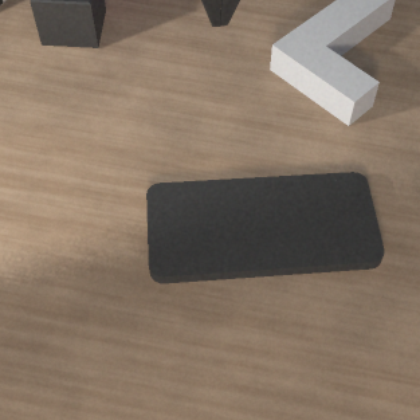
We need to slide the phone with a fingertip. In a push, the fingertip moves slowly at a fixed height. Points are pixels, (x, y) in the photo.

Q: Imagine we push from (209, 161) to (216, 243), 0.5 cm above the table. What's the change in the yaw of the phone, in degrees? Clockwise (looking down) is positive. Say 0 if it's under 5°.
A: -30
